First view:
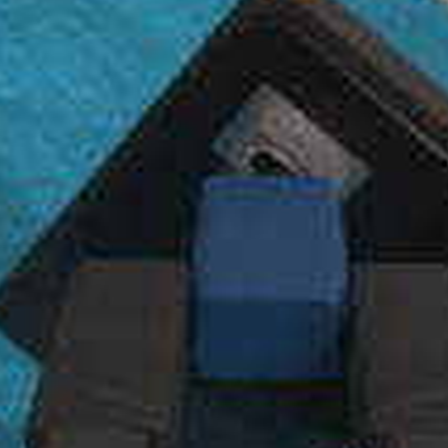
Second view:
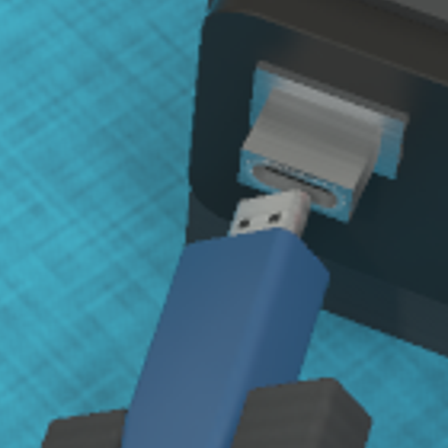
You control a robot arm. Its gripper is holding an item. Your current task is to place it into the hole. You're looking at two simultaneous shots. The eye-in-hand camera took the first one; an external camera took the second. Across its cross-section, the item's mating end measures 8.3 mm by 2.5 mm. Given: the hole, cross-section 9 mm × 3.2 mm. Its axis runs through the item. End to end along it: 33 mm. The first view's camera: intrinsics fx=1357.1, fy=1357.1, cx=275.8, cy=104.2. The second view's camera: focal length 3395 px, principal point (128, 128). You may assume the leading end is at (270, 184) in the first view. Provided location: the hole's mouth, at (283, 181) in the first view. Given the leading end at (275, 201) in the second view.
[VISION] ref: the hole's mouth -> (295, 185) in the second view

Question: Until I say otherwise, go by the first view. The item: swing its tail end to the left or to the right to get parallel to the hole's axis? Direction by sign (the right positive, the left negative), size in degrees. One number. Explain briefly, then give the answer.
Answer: Leading end at (270, 184)
30 mm back along its center line: (268, 322)
If it were straight, that would be at (231, 296)
The difference has a component of 43.0 px to the right
At about 12.02 px/mm, that's 43.0 / 12.02 = 3.6 mm
Its tail end leans asin(3.6 / 30) = 7° that way, so its leading end points to the left
Final answer: -7

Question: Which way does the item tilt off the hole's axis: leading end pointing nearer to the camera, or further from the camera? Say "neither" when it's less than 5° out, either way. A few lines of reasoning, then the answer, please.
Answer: If it were straight, the item would be seen about 19° from end-on
It's seen about 22° from end-on
Its tail end leans 22 - 19 = 3° further from the camera, so its leading end points nearer to the camera
Final answer: neither

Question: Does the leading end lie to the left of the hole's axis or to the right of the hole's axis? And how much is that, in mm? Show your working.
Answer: Leading end at (270, 184), hole at (283, 181)
Gap along the axis ≈ 2.1 mm
Pushed straight in, it lands at (272, 178)
Its miss has a component of 11.4 px to the left
Scale that way ≈ 9.45 px/mm
Offset = 11.4 / 9.45 = 1.2 mm
Final answer: 1.2 mm left

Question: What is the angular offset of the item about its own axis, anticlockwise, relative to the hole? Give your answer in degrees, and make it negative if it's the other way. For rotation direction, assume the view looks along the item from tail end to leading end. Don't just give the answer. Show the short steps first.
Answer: Across its leading end, its midline runs from (231, 184) to (309, 185)
Matched to the hole, that would run from (239, 161) to (300, 207)
So it's rolled about 39° anticlockwise
Final answer: 39
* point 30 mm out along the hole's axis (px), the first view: (248, 291)
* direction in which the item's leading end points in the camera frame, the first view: [0.00, -0.33, 0.95]
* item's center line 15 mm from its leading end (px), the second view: (234, 328)
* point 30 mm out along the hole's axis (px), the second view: (172, 433)
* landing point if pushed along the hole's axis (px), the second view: (283, 184)
